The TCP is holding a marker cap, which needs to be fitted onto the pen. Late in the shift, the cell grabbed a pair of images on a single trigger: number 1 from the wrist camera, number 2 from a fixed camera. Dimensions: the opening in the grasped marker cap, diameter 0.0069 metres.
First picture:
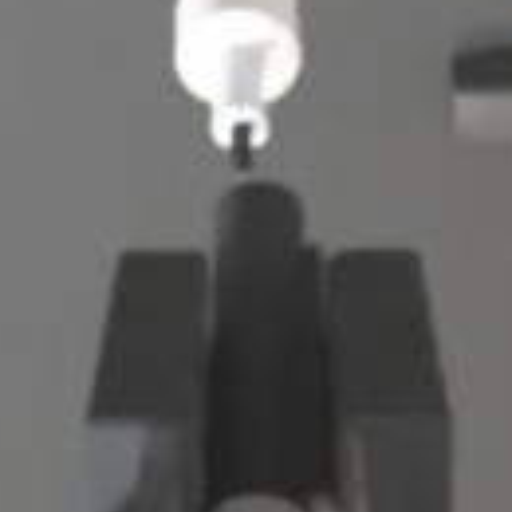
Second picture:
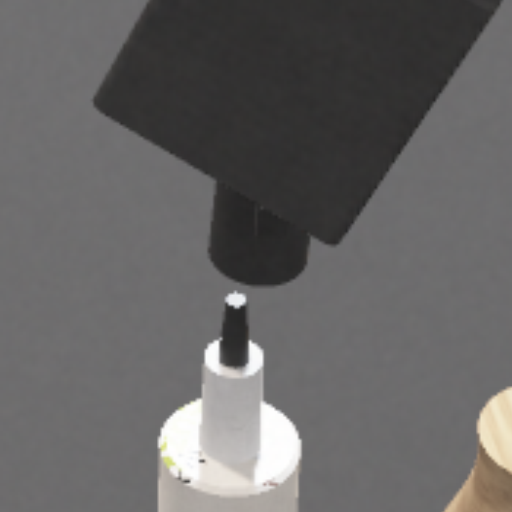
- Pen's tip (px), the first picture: [242, 177]
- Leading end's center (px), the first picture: [259, 213]
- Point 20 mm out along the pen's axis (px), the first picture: [245, 319]
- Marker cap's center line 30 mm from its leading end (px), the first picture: [258, 441]
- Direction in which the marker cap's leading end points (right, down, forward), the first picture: [-0.02, -0.52, 0.85]
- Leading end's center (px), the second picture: [257, 255]
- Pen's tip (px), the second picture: [236, 299]
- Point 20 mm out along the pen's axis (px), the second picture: [243, 140]
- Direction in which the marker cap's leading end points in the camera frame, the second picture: [-0.03, 0.80, 0.60]
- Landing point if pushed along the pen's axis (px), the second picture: [254, 316]
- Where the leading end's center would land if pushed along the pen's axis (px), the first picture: [257, 160]
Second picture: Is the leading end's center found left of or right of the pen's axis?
Right
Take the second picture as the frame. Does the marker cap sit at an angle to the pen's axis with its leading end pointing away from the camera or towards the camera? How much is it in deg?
Towards, 1°
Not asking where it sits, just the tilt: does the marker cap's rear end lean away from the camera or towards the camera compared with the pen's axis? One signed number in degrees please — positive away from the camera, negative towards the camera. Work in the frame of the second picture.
1
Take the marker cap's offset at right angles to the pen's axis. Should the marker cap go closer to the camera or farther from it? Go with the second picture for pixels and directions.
Farther
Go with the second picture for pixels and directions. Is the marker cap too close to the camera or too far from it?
Too close
